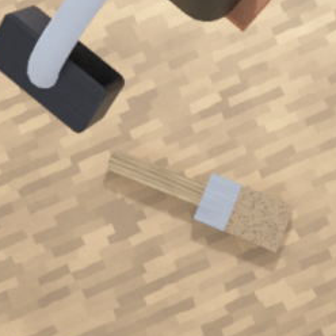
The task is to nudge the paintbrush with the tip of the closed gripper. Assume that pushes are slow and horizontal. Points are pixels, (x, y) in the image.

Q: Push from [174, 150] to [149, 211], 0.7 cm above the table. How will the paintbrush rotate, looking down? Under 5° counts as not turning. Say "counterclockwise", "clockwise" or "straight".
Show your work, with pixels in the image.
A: In the image, it goes mostly down.
The center of mass is at [209, 198].
The push's line passes left of the center of mass.
Pushing down, left of the center of mass, turns it counterclockwise.
Answer: counterclockwise
